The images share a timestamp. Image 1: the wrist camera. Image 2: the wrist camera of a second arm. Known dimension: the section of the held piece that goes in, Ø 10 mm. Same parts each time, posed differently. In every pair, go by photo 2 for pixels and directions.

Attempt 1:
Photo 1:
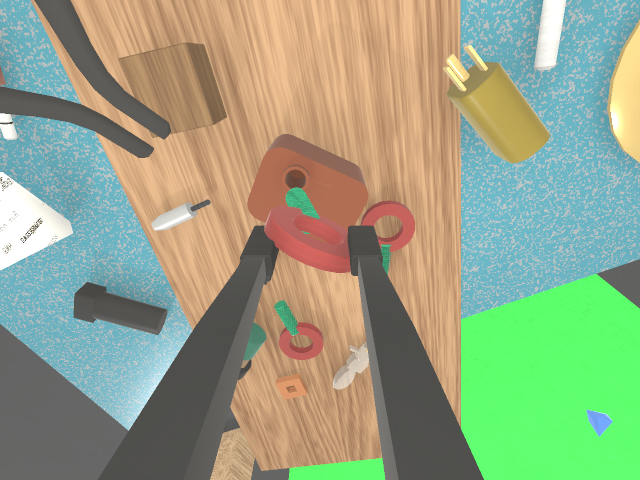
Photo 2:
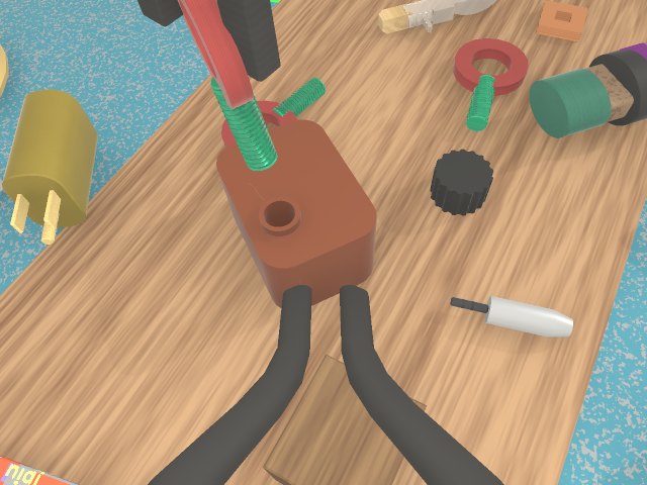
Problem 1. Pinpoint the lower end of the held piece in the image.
[262, 160]
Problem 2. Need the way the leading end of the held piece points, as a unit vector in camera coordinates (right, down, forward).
[0.23, 0.63, 0.74]

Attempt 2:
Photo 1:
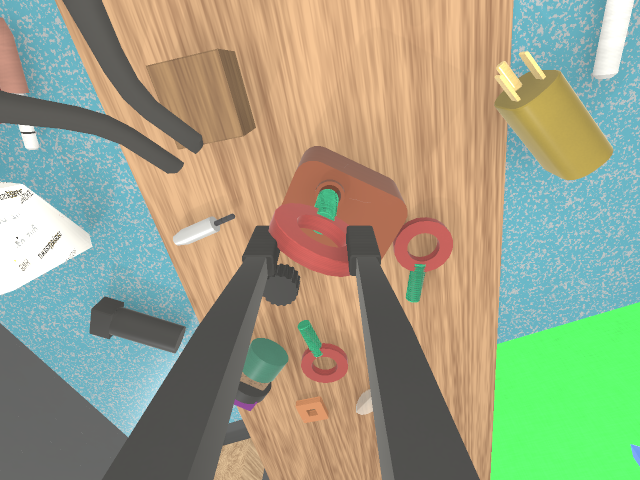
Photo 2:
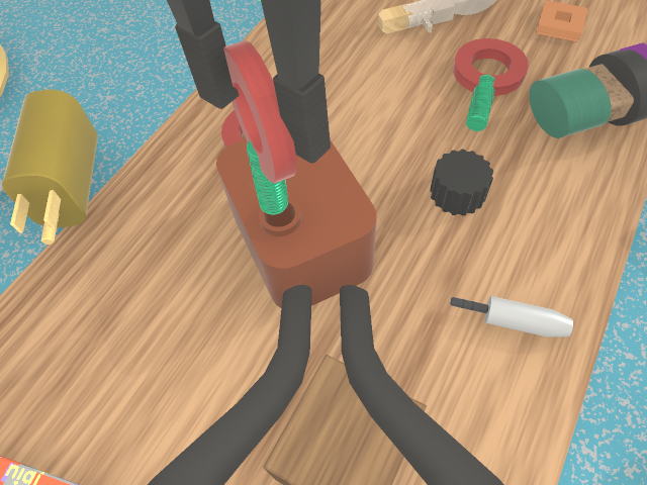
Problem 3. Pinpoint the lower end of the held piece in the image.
[273, 202]
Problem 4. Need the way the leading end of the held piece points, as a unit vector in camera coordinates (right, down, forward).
[0.01, 0.49, 0.87]

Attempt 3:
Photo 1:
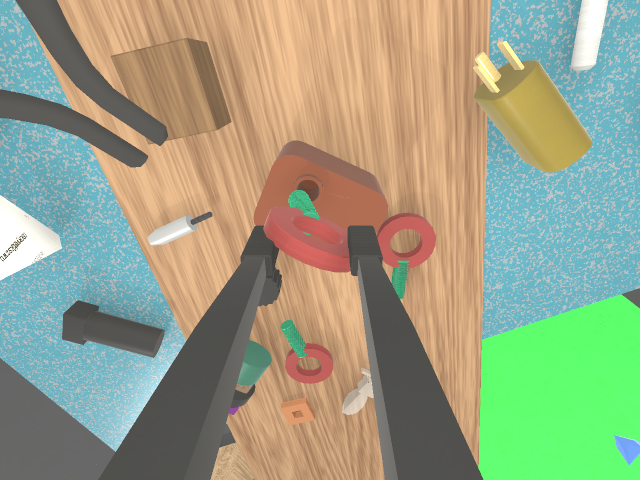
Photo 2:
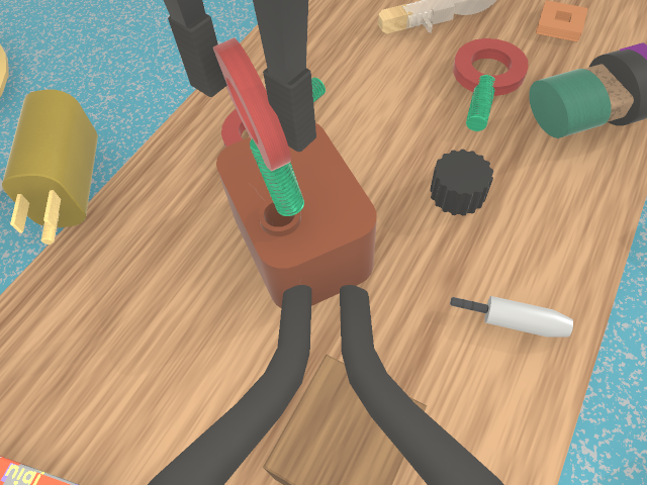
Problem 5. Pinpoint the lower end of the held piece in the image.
[290, 205]
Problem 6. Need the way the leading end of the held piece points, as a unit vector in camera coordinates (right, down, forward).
[0.21, 0.61, 0.76]

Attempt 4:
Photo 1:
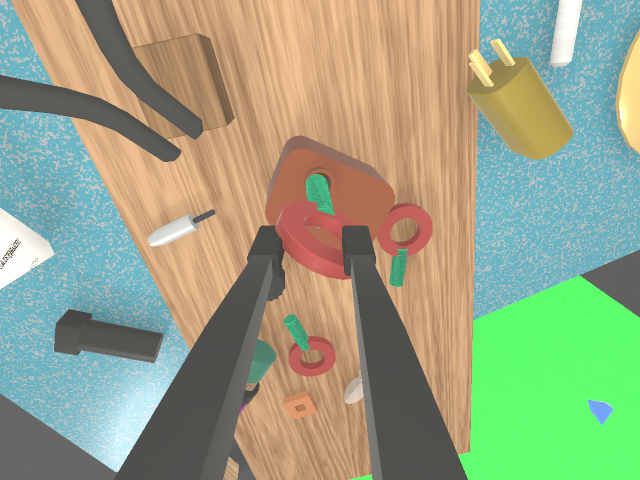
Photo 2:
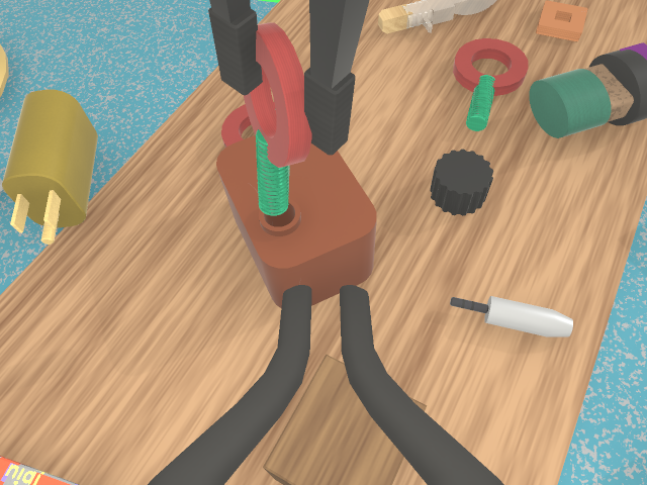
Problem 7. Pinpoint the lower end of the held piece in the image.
[273, 205]
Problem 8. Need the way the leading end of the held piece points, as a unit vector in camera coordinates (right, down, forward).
[-0.07, 0.63, 0.77]
